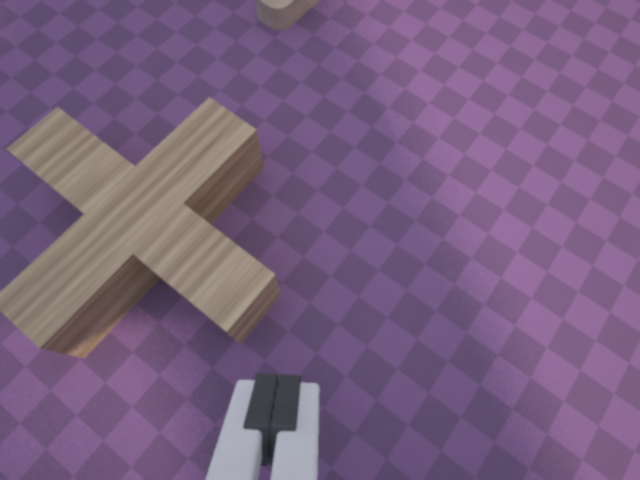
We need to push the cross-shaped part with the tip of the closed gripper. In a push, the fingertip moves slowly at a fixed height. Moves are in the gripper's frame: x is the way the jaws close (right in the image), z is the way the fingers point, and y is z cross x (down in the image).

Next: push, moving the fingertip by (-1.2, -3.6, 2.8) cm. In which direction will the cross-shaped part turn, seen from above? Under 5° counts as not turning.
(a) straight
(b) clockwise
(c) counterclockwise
c
